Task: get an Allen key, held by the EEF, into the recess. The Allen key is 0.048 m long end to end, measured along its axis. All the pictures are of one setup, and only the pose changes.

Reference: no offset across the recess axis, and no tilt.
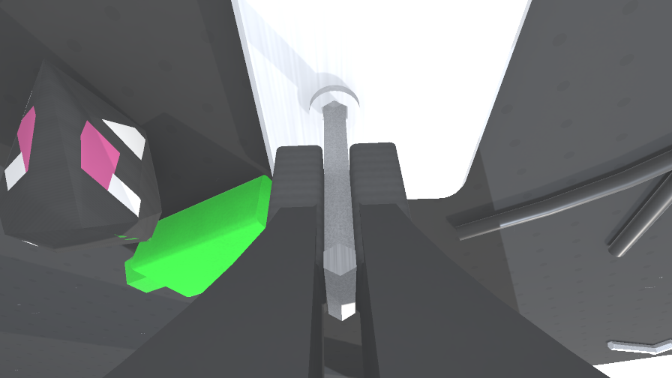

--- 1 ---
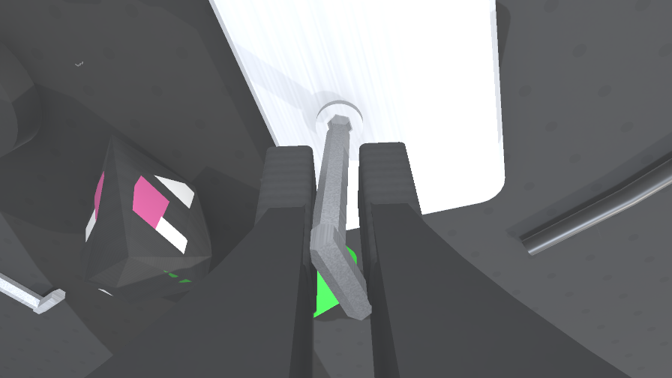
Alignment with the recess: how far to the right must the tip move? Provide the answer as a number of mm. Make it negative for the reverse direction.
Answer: 0.0
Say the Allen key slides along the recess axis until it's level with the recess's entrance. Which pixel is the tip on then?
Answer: [339, 126]
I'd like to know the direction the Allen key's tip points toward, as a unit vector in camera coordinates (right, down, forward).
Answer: [0.06, -0.57, 0.82]
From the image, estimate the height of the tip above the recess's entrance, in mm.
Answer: 3.7

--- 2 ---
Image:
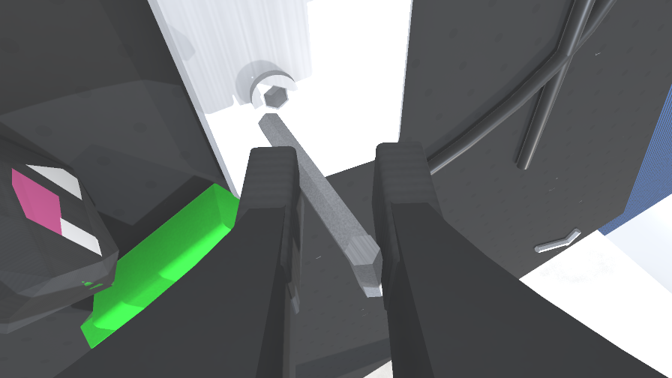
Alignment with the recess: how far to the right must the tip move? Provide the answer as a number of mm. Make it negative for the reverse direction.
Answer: 4.6
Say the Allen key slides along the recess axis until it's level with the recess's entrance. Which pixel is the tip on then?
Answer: [259, 102]
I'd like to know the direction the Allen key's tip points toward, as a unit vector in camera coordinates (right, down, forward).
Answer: [-0.49, -0.66, 0.56]
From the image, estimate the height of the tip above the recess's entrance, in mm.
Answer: 9.6

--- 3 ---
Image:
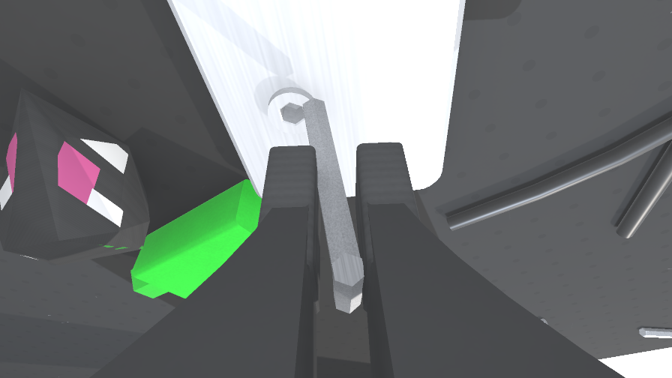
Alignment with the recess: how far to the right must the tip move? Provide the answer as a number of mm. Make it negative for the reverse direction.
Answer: -5.4
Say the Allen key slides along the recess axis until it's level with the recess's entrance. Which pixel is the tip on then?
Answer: [313, 98]
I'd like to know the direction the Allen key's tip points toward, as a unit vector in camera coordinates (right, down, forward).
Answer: [-0.17, -0.82, 0.54]
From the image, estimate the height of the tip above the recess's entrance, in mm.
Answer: 3.6

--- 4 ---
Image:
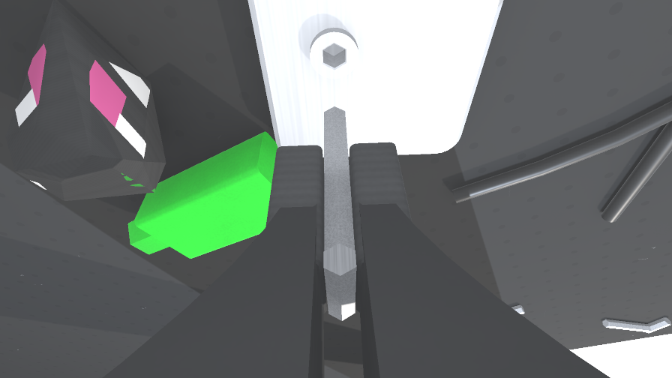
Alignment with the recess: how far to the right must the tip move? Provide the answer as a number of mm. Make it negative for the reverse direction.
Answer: 0.4
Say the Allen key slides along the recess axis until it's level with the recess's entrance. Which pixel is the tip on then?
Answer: [333, 84]
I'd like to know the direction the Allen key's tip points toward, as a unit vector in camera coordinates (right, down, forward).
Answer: [-0.02, -0.74, 0.67]
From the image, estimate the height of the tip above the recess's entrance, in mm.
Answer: 15.4

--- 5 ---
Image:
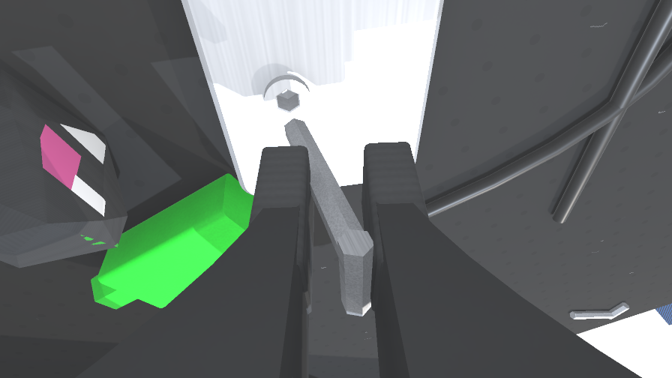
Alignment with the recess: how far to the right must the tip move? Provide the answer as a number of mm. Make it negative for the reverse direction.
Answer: -0.9
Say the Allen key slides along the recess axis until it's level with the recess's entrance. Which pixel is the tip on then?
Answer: [291, 104]
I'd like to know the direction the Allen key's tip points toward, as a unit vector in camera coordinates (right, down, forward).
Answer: [-0.31, -0.62, 0.72]
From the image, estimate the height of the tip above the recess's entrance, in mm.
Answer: 11.8

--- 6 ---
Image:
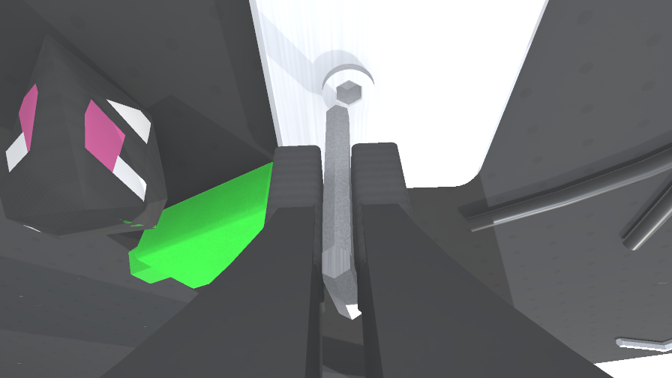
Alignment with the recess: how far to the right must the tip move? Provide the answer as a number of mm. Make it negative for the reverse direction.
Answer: 3.1
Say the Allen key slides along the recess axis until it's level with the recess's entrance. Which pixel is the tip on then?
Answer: [337, 110]
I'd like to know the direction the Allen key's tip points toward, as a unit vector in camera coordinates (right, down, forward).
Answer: [0.01, -0.76, 0.65]
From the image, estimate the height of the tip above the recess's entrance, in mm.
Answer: 1.6

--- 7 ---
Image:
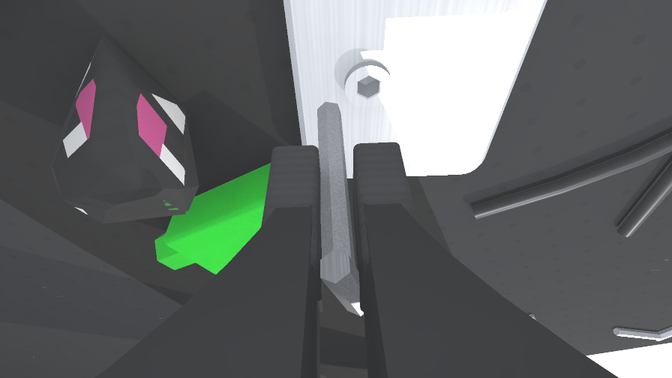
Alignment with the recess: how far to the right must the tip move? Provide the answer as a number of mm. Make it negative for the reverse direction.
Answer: 11.2
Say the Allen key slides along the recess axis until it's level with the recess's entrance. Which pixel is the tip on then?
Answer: [328, 85]
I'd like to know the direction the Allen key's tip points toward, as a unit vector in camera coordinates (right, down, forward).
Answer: [-0.05, -0.79, 0.61]
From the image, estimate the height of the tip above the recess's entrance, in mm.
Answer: 12.2
